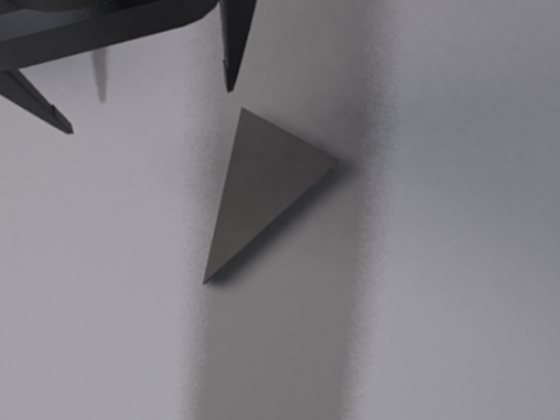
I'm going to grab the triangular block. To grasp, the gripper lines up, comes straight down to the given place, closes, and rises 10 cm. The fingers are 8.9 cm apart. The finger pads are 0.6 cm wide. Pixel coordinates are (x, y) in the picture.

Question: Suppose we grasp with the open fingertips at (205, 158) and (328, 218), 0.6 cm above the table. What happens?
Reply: It's held firmly, and lifts cleanly.
